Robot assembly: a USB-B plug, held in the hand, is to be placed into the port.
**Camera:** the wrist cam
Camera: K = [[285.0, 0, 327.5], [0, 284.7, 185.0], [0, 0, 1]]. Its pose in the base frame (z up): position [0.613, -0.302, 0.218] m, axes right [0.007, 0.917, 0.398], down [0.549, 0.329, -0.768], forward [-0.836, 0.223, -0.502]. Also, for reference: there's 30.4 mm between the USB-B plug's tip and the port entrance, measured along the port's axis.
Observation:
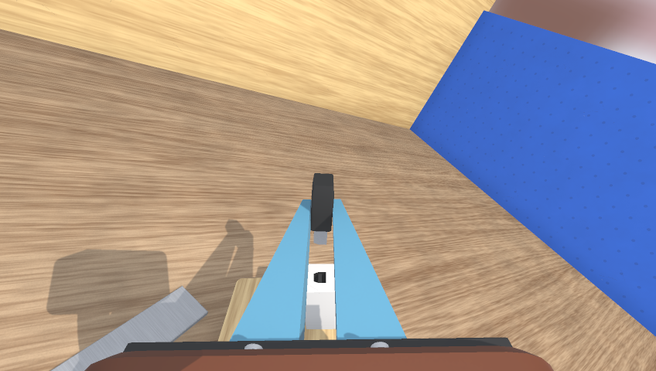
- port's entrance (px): x=319, y=277
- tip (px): x=320, y=239
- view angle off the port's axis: 39°
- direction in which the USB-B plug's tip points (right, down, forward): [-0.06, 0.83, 0.55]
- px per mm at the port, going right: 1.6
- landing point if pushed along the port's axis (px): x=321, y=275
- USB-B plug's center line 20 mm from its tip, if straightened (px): x=318, y=212
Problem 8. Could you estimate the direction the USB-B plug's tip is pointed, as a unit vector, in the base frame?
[0.00, 0.34, -0.94]
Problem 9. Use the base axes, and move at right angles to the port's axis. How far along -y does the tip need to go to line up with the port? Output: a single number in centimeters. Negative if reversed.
0.09
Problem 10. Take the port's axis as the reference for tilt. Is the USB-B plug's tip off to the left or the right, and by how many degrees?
The left, 4°
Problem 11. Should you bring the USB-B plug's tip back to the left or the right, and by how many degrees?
The right, 4°
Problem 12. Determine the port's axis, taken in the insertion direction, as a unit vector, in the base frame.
[0.00, 0.41, -0.91]
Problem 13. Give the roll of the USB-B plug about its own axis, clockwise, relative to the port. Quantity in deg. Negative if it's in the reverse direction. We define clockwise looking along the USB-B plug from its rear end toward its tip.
0
